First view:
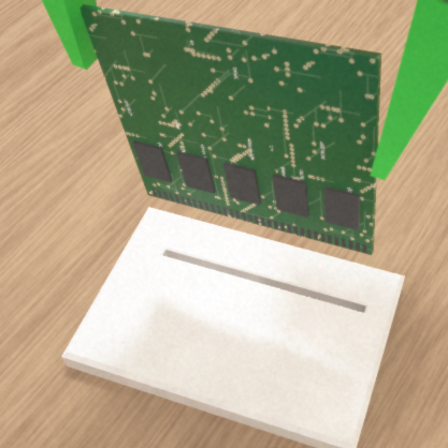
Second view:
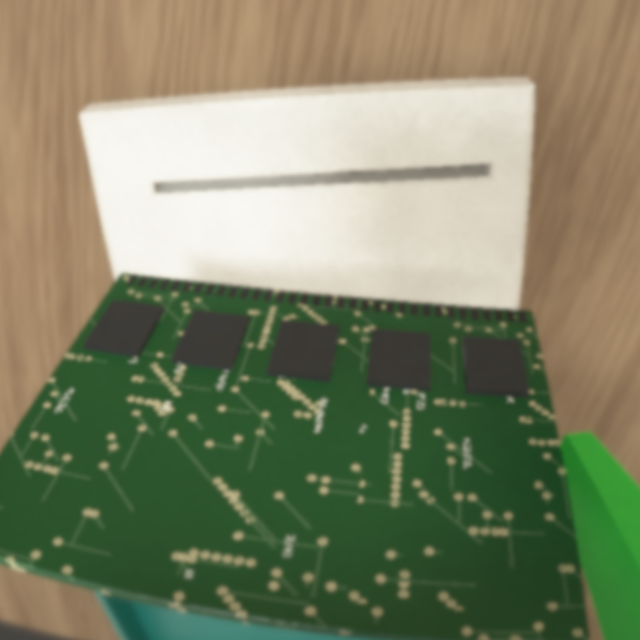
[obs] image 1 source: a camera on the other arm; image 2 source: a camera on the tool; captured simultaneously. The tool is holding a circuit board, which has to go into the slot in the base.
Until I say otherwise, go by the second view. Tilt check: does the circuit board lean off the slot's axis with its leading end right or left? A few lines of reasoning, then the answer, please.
Leading end at [321, 296]
50 mm back along its center line: [264, 541]
If it were straight, that would be at [315, 542]
The difference has a component of 51.3 px left
At about 9.07 px/mm, that's 51.3 / 9.07 = 5.7 mm
Its back end leans asin(5.7 / 50) = 7° that way, so its leading end points right
Answer: right
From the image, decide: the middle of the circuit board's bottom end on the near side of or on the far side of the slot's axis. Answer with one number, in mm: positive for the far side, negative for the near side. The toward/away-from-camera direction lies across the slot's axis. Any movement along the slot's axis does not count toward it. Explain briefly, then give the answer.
The second view: leading end at [321, 296], slot at [320, 180]
The first view: leading end at [254, 222], slot at [261, 279]
Let g be the gap along the axis, d the offset away from the second view's camera, and s the offset to the right in the second view
s ≈ 0.4 mm
In the second view it looks 19.4 mm out along the axis: 0.4 g + 0.91 d = 19.4
In the first view it looks 16.4 mm out along the axis: 0.57 g - 0.75 d - 0.33 s = 16.4
Solving: g = 36.1 mm, d = 5.4 mm
Answer: 5.4
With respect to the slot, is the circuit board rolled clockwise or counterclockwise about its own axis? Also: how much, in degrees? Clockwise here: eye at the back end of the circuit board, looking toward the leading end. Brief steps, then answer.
Across its leading end, its midline runs from [129, 276] to [523, 313]
Matched to the slot, that would run from [132, 290] to [525, 297]
So it's rolled about 5° clockwise
Answer: clockwise, 5 degrees
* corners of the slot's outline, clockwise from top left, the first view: [165, 248], [366, 304], [363, 311], [162, 254]
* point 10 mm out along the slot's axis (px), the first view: [261, 261]
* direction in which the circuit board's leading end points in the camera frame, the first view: [0.11, 0.56, 0.82]
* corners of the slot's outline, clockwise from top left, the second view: [153, 183], [489, 164], [489, 177], [155, 195]
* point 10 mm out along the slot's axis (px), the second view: [320, 200]
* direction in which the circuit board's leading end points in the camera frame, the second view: [0.18, -0.43, 0.89]
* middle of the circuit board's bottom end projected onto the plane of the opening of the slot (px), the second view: [322, 203]
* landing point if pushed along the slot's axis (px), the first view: [256, 291]
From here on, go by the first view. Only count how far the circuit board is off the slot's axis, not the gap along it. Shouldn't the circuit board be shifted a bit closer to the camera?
No
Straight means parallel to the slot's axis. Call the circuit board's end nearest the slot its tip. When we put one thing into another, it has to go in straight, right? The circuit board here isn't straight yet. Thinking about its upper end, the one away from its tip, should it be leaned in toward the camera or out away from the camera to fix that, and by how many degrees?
In toward the camera, 2 degrees.
